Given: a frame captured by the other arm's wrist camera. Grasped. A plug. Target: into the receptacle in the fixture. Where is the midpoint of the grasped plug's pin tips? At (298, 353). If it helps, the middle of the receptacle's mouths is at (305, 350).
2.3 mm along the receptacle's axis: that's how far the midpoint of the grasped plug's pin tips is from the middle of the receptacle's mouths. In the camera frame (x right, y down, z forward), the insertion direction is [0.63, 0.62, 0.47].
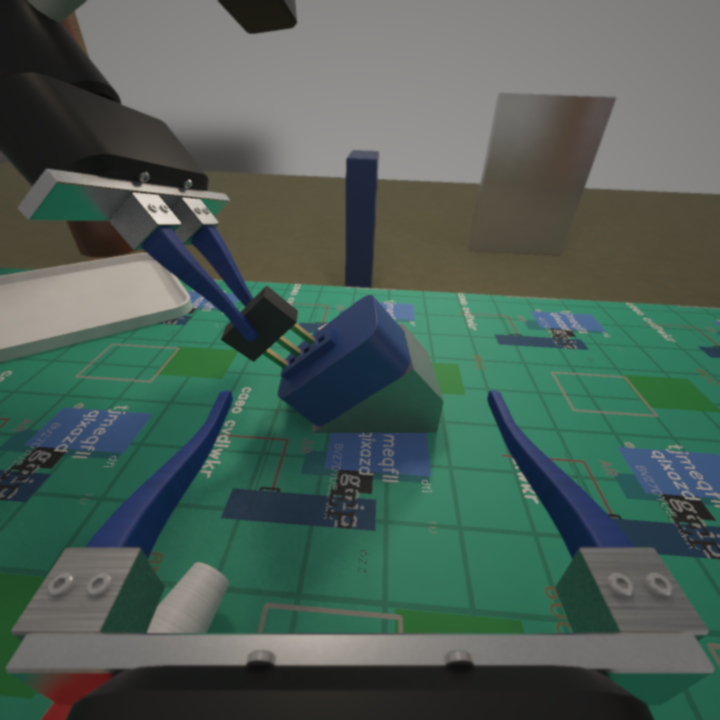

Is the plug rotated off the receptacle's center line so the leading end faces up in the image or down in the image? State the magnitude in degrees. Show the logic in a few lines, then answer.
Leading end at (298, 353)
30 mm back along its center line: (257, 323)
If it were straight, that would be at (260, 319)
The difference has a component of 4.4 px down in the image
At about 1.82 px/mm, that's 4.4 / 1.82 = 2.4 mm
Its rear end leans asin(2.4 / 30) = 5° that way, so its leading end points up in the image
=> up, 5°
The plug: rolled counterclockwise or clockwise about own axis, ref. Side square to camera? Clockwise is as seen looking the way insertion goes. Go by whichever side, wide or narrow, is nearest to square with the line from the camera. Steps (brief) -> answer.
Across its leading end, its midline runs from (283, 367) to (314, 339)
Square to the camera, that would run from (284, 372) to (313, 335)
So it's rolled about 30° clockwise
=> clockwise
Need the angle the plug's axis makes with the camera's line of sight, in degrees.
69°
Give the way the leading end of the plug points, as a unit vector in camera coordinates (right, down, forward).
[0.68, 0.55, 0.49]
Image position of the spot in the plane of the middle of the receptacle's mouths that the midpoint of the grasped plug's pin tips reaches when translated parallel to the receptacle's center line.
(301, 356)
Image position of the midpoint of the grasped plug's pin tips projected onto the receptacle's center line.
(302, 347)
